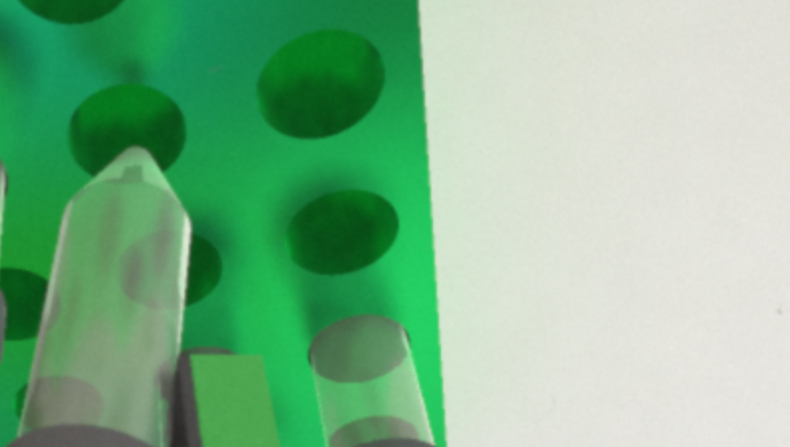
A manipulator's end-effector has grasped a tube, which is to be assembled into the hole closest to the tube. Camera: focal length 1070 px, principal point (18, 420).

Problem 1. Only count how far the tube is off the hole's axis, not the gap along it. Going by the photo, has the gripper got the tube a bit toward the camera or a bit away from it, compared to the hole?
A bit toward the camera, 3.6 mm.
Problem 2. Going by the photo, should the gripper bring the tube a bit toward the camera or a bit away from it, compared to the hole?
A bit away from the camera, 3.6 mm.
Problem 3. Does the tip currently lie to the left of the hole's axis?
no
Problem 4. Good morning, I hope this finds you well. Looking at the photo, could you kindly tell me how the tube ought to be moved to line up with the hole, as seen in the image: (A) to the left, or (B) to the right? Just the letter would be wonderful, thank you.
A
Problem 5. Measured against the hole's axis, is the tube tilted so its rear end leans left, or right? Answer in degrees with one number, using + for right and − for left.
-6.6
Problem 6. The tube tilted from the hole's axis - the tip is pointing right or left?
right
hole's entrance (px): (126, 136)
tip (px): (136, 159)
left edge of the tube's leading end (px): (121, 159)
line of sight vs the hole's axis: 35.4°
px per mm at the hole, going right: 6.6
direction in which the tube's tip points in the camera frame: [0.16, -0.76, 0.62]
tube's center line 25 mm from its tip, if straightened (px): (140, 279)
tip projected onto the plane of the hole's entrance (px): (134, 115)
